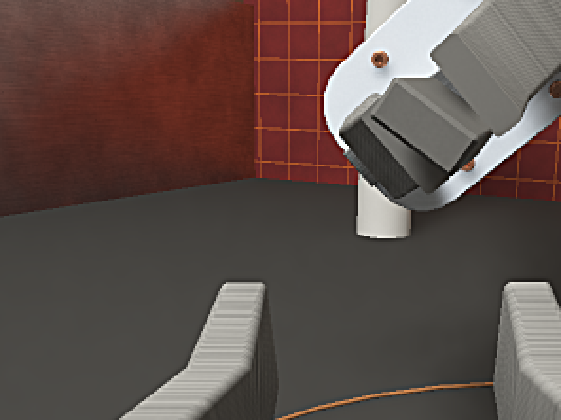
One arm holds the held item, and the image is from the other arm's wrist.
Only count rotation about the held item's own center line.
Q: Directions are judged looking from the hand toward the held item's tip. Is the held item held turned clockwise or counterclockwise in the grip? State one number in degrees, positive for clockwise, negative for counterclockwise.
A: 14

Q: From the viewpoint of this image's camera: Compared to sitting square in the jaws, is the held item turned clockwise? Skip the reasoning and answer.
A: No
